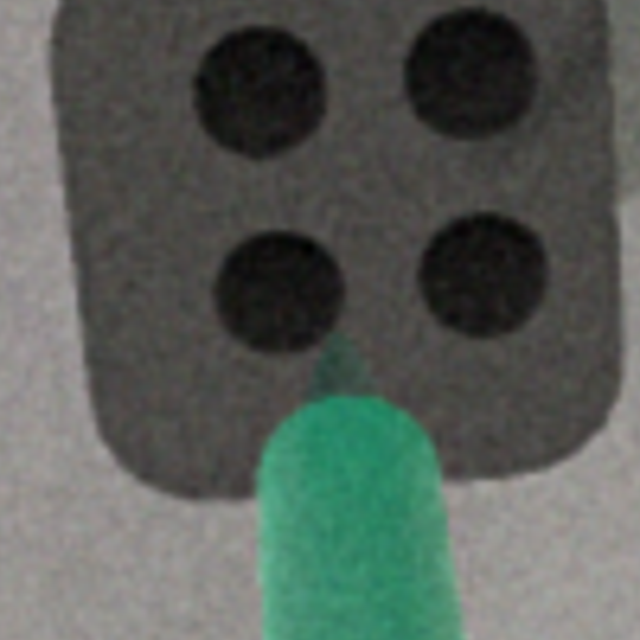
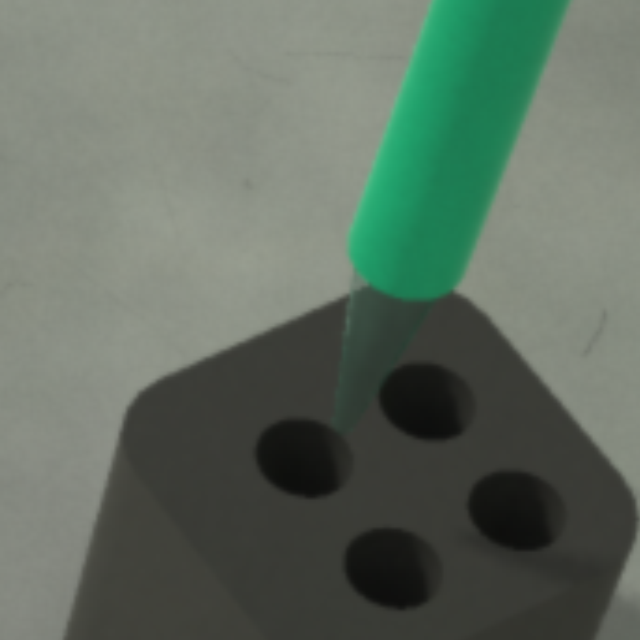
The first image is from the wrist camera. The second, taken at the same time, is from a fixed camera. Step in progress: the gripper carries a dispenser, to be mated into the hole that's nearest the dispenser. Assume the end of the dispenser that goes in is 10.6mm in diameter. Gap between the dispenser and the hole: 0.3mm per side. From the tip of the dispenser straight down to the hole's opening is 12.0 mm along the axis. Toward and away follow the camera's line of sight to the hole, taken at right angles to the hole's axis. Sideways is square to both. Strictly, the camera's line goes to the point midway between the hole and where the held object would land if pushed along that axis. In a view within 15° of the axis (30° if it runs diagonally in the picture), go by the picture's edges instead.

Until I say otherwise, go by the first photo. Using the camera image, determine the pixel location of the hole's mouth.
[279, 293]

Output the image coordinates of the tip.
[337, 346]

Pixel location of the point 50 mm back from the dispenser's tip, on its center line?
[358, 577]

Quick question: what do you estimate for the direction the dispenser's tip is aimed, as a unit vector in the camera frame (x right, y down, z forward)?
[-0.02, -0.40, 0.92]

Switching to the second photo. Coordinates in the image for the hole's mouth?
[304, 457]

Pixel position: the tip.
[342, 427]

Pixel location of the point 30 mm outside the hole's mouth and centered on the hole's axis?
[355, 298]

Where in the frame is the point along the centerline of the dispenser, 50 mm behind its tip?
[448, 142]

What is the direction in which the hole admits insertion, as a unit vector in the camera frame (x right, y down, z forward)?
[-0.02, 0.59, 0.81]

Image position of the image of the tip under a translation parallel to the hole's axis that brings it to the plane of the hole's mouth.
[322, 489]

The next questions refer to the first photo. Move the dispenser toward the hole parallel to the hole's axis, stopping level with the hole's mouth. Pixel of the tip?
[334, 297]

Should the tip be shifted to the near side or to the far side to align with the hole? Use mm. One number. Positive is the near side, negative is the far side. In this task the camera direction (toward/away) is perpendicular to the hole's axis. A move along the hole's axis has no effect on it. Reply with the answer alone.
0.6

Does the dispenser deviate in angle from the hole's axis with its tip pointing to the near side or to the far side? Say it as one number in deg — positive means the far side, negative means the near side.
2

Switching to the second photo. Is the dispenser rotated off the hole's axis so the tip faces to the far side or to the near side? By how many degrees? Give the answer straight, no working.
near side, 1 deg
